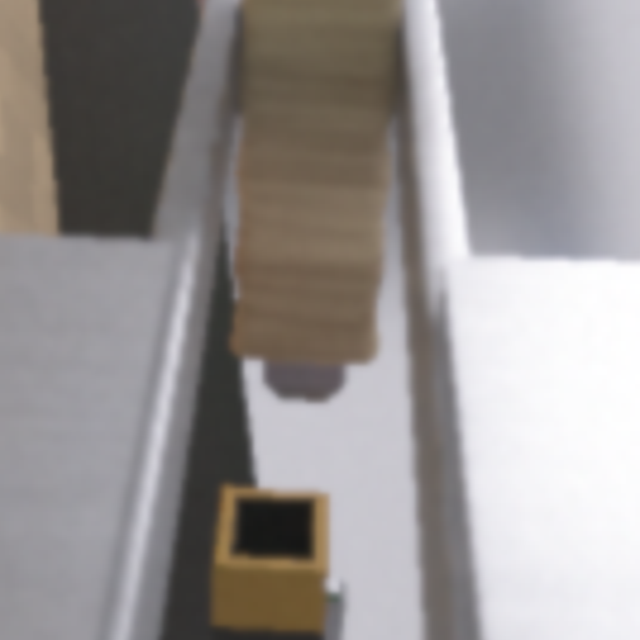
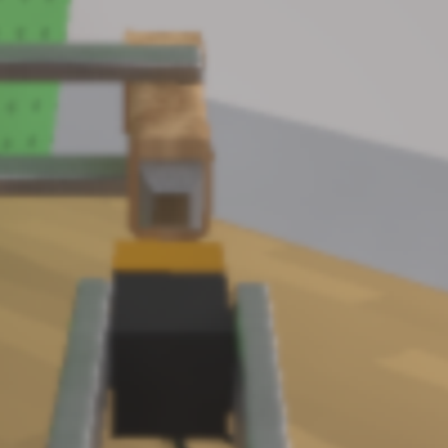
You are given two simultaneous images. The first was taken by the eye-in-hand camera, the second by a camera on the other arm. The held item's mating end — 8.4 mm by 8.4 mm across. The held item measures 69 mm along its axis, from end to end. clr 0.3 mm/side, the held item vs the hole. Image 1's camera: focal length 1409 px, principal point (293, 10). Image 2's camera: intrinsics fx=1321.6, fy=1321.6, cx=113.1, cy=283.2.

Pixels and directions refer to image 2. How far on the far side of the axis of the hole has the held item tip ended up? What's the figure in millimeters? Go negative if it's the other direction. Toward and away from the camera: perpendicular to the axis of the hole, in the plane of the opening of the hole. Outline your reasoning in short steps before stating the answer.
Image 2: tip at (171, 209), hole at (166, 288)
Image 1: tip at (303, 386), hole at (273, 527)
Let g be the gap along the axis, d the offset away from image 2's camera, and s the offset to the right in image 2
s ≈ 1.3 mm
In image 2 it looks 10.1 mm out along the axis: 0.41 g - 0.91 d + 0.01 s = 10.1
In image 1 it looks 14.1 mm out along the axis: 0.7 g + 0.07 d + 0.71 s = 14.1
Solving: g = 19.1 mm, d = -2.5 mm
Answer: -2.5
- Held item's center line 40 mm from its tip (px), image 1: (319, 49)
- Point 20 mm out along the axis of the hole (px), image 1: (279, 384)
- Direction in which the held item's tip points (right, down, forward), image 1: [-0.03, 0.91, 0.42]
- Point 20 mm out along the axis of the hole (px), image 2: (162, 225)
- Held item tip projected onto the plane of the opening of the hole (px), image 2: (175, 268)
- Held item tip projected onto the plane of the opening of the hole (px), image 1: (297, 521)
